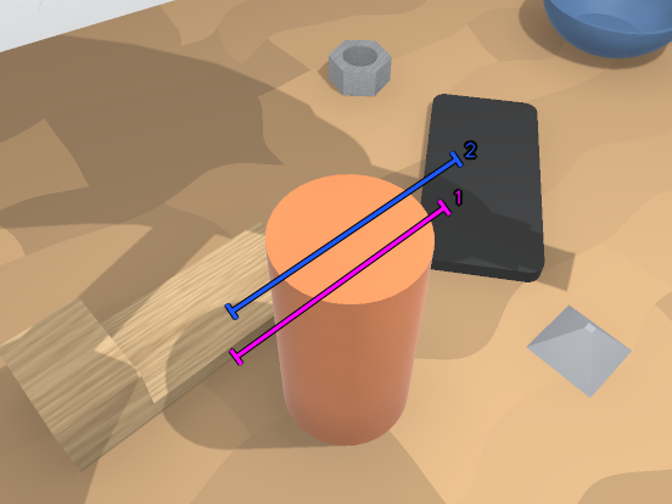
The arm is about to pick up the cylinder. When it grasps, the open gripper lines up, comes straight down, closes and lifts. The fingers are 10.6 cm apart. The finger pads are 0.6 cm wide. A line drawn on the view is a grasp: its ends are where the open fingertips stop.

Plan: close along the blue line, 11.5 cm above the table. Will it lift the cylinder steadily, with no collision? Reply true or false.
false
